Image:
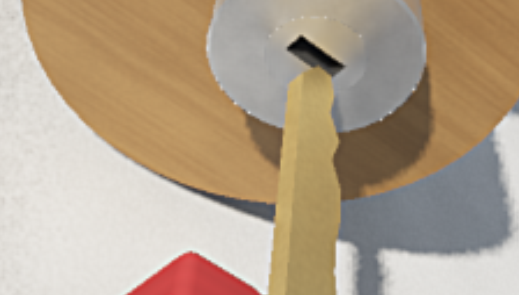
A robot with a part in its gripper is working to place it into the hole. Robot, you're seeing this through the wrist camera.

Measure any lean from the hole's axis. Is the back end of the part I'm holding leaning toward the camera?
Yes.

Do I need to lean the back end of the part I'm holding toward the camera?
No.

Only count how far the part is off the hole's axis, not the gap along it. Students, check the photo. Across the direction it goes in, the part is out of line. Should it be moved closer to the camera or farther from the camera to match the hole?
Closer

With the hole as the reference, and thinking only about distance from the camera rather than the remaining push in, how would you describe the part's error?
Further from the camera than the target

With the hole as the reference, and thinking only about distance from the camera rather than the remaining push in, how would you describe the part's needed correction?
Closer to the camera
